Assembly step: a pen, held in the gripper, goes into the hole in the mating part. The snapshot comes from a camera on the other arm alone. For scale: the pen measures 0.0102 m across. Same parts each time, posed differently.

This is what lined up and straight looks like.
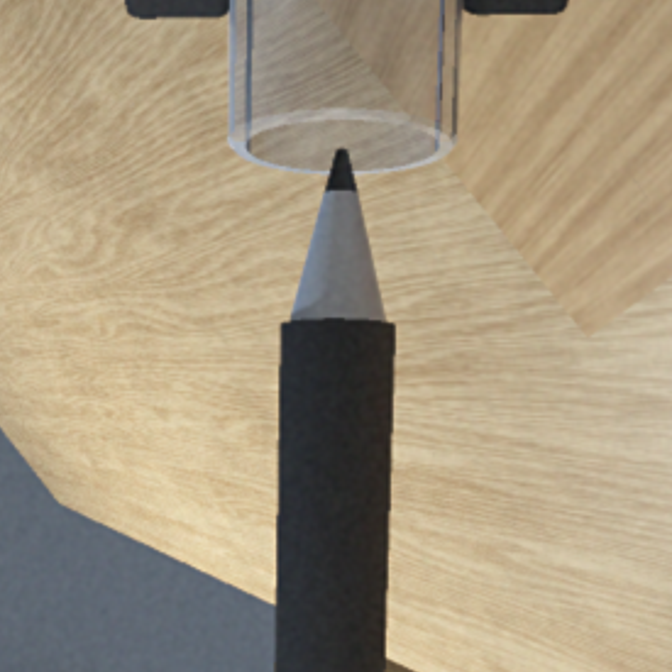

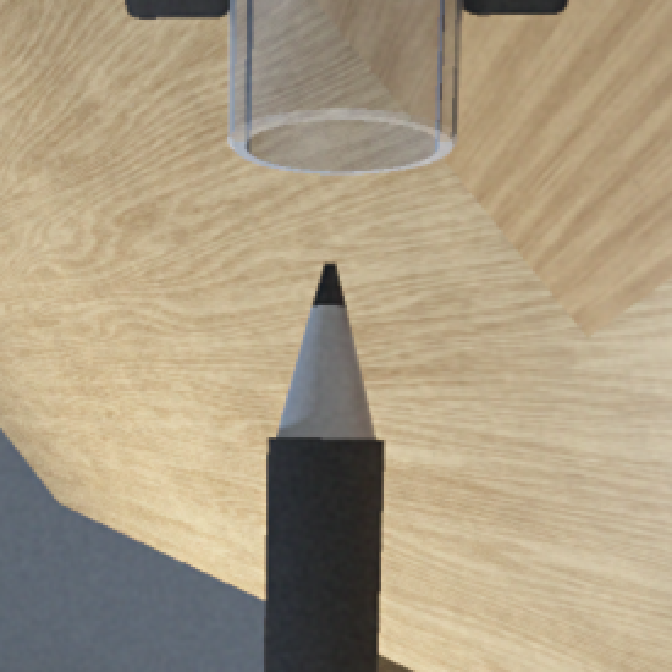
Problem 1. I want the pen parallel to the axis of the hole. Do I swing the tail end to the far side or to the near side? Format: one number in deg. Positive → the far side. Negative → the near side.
0
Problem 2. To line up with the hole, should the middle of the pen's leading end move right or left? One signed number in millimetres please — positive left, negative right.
-0.8
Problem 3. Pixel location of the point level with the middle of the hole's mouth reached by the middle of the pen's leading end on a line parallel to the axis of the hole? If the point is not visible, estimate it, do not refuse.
[332, 137]
